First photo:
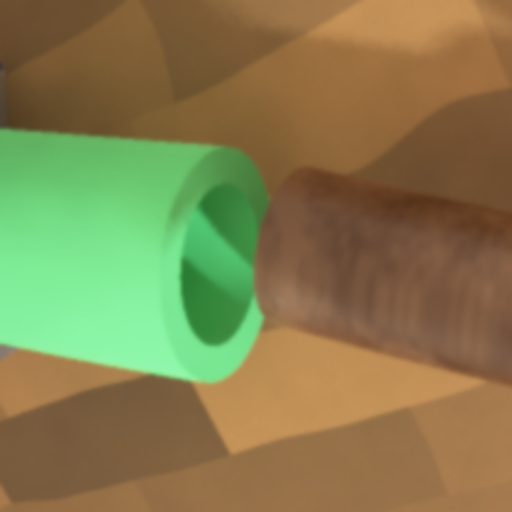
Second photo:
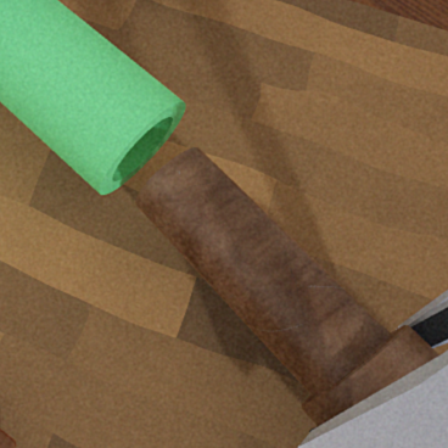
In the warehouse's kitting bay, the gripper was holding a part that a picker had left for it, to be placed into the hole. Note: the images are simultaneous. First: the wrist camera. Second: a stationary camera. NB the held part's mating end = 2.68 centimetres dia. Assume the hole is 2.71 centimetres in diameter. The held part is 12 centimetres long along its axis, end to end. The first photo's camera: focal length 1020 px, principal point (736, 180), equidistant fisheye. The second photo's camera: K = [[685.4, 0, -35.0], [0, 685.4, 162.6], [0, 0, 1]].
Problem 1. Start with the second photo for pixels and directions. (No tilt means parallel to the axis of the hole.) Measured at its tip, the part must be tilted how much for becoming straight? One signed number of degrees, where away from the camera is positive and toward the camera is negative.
-6°

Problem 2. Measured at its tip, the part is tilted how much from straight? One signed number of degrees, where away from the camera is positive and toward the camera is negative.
+6°

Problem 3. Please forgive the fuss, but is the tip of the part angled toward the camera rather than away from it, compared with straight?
No

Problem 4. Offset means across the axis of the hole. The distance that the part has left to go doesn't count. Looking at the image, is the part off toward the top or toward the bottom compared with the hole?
It's off toward the bottom of the image.

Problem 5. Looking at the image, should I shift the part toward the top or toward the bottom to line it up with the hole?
Shift it toward the top of the image.

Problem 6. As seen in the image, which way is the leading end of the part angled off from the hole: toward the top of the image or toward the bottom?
top

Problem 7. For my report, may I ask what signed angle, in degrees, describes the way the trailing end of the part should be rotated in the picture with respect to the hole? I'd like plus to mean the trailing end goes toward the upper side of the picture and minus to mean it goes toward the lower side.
+4°

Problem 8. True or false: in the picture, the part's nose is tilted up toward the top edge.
True

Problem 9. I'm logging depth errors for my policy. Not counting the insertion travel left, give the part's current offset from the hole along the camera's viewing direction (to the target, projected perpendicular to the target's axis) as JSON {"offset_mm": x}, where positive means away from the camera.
{"offset_mm": 6.5}

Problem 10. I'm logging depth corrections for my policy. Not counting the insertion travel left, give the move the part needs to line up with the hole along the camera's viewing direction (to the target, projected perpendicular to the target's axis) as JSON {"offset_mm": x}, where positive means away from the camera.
{"offset_mm": -6.5}
